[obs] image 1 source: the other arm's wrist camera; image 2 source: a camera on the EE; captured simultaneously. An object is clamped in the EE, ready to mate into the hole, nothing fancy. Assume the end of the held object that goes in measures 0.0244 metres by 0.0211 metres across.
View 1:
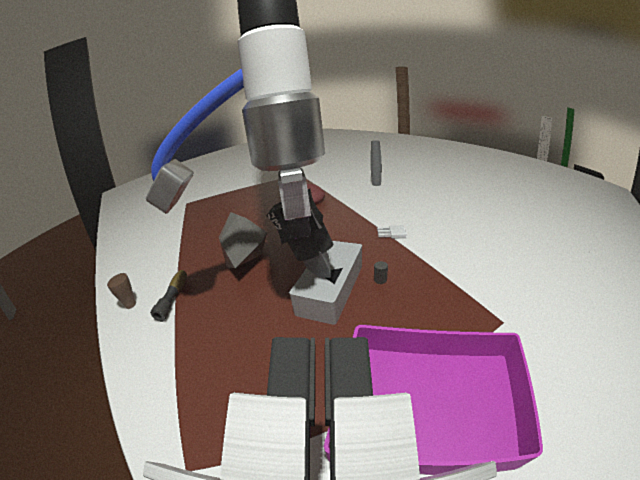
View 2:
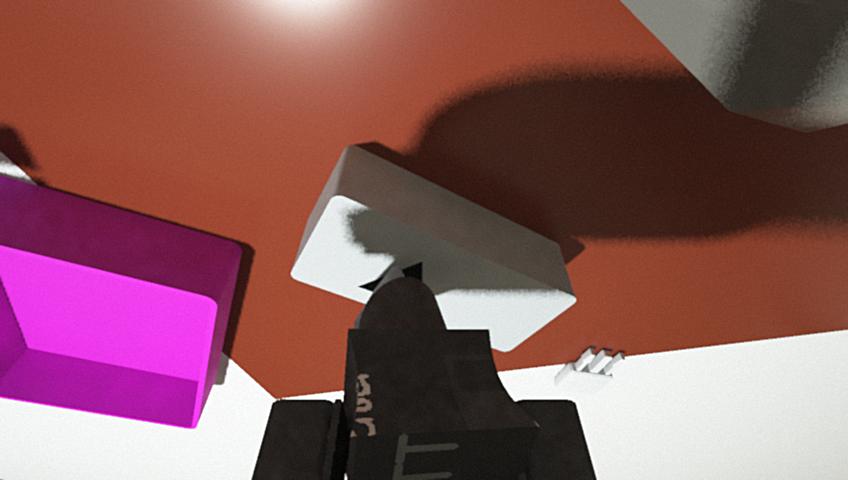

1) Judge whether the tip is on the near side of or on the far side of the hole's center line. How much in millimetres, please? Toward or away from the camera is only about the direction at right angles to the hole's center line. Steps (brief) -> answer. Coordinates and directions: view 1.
View 1: tip at (327, 275), hole at (331, 274)
View 2: tip at (389, 284), hole at (400, 287)
Let g be the gap along the axis, d the offset away from view 1's camera, and s the offset to the right in view 1
s ≈ -3.8 mm
In view 1 it looks -0.6 mm out along the axis: 0.79 g + 0.61 d + 0.01 s = -0.6
In view 2 it looks -3.8 mm across the axis (right is positive): 1.0 d - 0.04 s = -3.8
Solving: g = 2.3 mm, d = -4.0 mm
=> near side, 4.0 mm
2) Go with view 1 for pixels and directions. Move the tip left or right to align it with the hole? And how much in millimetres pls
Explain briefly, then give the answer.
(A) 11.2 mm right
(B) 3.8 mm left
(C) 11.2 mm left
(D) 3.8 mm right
Tip at (327, 275), hole at (331, 274)
Gap along the axis ≈ 2.3 mm
Pushed straight in, it lands at (327, 277)
Its miss has a component of 4.1 px left
Scale that way ≈ 1.07 px/mm
Offset = 4.1 / 1.07 = 3.8 mm
=> D
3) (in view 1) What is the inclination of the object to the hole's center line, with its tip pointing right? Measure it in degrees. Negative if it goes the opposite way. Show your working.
Tip at (327, 275)
30 mm back along its center line: (313, 248)
If it were straight, that would be at (324, 248)
The difference has a component of 11.4 px left
At about 1.15 px/mm, that's 11.4 / 1.15 = 9.9 mm
Its rear end leans asin(9.9 / 30) = 19° that way, so its tip points right
=> +19
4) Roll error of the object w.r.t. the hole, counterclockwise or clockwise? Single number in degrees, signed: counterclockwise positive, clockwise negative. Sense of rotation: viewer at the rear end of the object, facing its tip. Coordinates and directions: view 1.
+21
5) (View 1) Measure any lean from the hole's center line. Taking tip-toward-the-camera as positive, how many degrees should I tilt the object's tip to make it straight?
-9 degrees
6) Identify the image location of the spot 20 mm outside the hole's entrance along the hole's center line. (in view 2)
(397, 335)
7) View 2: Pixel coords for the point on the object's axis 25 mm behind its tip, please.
(398, 328)
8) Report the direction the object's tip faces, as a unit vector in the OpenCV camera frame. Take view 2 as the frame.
[-0.18, -0.42, 0.89]
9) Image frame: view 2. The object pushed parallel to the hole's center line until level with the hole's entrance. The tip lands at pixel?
(390, 279)
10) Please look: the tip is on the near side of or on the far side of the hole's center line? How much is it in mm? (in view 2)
near side, 3.9 mm
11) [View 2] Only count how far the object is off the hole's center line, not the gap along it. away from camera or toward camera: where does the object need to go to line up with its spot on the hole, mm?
away from camera, 3.9 mm
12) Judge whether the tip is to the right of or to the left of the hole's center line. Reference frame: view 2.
left
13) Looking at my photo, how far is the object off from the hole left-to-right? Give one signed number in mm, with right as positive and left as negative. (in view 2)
-3.9 mm
